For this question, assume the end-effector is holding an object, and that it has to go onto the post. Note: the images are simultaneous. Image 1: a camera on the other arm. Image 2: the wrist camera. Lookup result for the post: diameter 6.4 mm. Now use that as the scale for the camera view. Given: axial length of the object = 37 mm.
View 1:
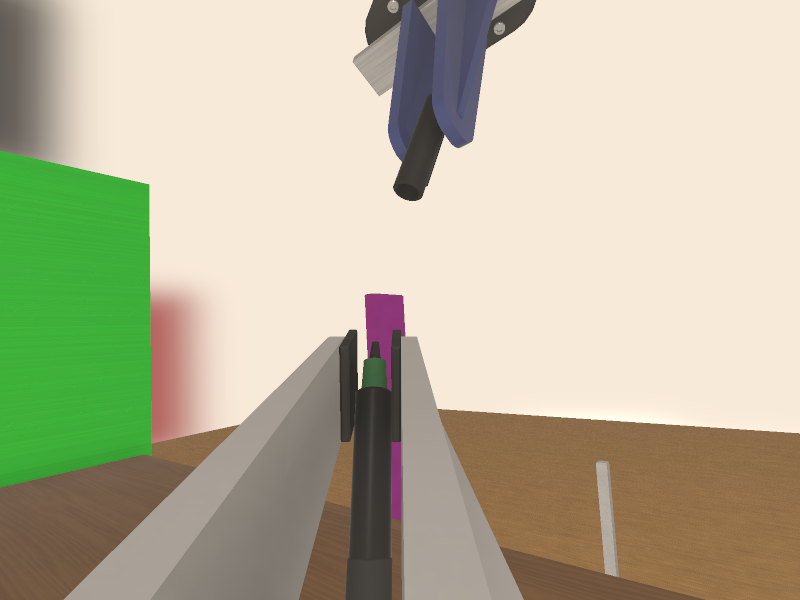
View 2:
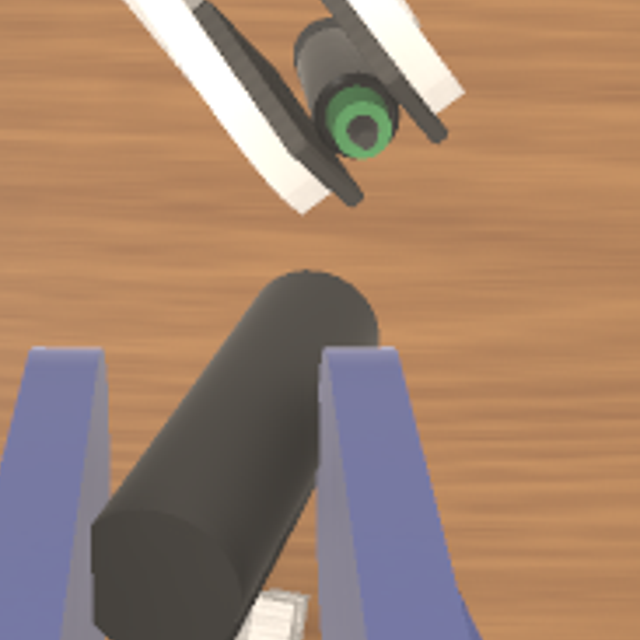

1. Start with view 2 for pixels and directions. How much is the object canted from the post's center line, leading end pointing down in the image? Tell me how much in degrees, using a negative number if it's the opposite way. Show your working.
Leading end at (314, 330)
30 mm back along its center line: (191, 529)
If it were straight, that would be at (342, 484)
The difference has a component of 53.7 px down in the image
At about 16.23 px/mm, that's 53.7 / 16.23 = 3.3 mm
Its rear end leans asin(3.3 / 30) = 6° that way, so its leading end points up in the image
So: -6

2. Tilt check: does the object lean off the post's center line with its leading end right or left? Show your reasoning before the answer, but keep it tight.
Leading end at (314, 330)
30 mm back along its center line: (191, 529)
If it were straight, that would be at (342, 484)
The difference has a component of 149.8 px left
At about 17.76 px/mm, that's 149.8 / 17.76 = 8.4 mm
Its rear end leans asin(8.4 / 30) = 16° that way, so its leading end points right
So: right

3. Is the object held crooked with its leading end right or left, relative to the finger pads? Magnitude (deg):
right, 16°

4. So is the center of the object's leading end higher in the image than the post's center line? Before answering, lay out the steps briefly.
Leading end at (314, 330), post at (367, 140)
Gap along the axis ≈ 49.2 mm
Pushed straight on, it lands at (287, 184)
Its miss has a component of 44.4 px down in the image
Scale that way ≈ 10.1 px/mm
Offset = 44.4 / 10.1 = 4.4 mm
So: no

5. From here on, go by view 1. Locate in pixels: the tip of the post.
(375, 342)

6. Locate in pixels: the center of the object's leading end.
(407, 192)

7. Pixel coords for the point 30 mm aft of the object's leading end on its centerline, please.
(433, 119)

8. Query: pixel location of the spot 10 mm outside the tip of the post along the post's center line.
(376, 308)

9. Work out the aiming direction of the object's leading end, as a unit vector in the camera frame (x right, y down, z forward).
[-0.29, 0.89, -0.35]

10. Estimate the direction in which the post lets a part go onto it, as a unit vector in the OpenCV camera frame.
[0.00, 0.89, -0.45]

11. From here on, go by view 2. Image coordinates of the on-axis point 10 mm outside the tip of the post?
(375, 160)

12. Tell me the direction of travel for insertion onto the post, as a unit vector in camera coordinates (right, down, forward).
[0.00, -0.11, 0.99]

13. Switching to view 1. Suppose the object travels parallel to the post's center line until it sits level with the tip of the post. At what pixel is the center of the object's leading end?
(409, 341)
